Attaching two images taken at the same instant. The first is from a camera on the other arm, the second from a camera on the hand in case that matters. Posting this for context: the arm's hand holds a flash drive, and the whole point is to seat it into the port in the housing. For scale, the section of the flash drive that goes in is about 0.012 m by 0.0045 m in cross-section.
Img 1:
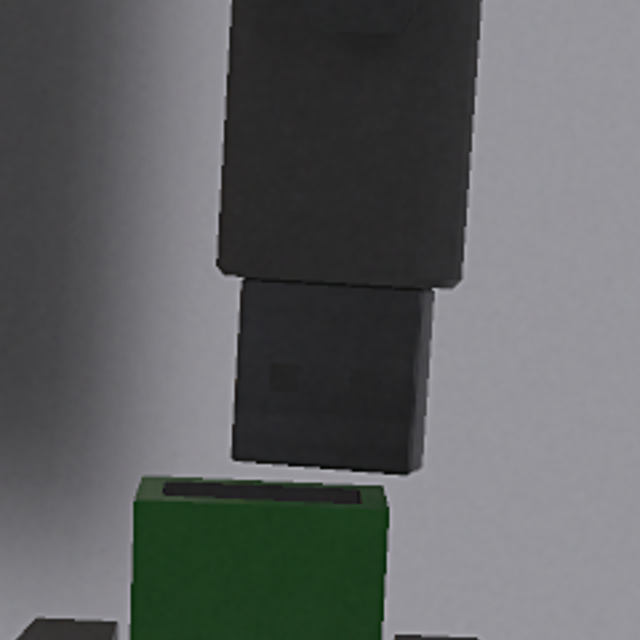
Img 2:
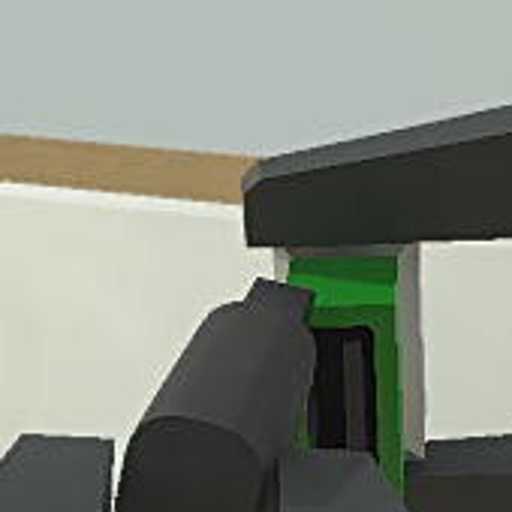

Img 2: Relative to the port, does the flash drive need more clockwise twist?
No.

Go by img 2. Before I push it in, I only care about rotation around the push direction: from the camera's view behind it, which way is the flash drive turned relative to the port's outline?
Clockwise

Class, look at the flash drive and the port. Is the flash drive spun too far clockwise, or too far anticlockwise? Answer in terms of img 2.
clockwise

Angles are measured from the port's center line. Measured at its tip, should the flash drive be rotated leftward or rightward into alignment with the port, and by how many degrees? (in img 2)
Leftward, 5°

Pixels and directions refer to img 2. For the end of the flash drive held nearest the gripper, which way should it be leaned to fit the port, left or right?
right

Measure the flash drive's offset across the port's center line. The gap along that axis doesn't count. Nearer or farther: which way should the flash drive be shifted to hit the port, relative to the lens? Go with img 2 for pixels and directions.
Farther

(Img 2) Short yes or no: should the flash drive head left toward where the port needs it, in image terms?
No

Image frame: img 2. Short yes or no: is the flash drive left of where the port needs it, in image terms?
Yes

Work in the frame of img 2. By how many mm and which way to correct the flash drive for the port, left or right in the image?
5.7 mm right
